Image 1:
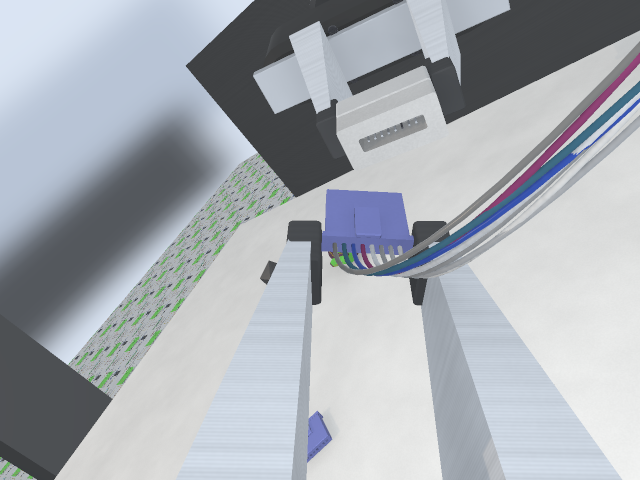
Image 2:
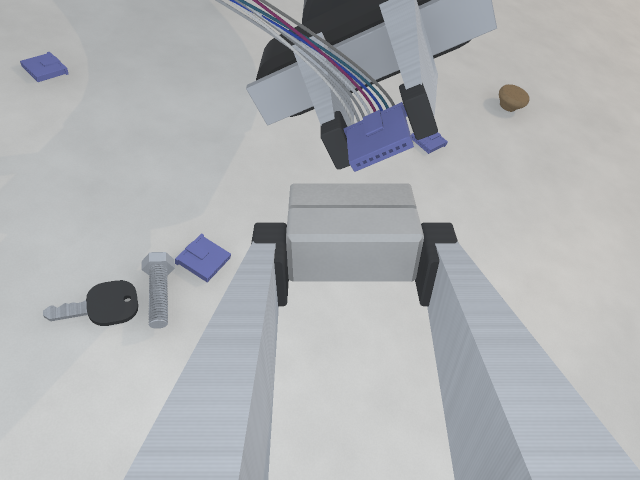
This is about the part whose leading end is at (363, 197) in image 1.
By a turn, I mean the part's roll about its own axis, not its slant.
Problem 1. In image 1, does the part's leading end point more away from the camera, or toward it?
Away
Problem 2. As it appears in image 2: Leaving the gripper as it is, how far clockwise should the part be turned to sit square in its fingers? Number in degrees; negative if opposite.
3
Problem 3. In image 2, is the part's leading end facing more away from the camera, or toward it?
Toward
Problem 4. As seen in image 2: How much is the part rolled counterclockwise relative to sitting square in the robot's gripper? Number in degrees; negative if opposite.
3
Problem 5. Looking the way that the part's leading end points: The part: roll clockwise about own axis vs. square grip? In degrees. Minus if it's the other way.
3
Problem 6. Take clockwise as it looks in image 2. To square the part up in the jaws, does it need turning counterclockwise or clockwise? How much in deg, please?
Clockwise, 3 degrees
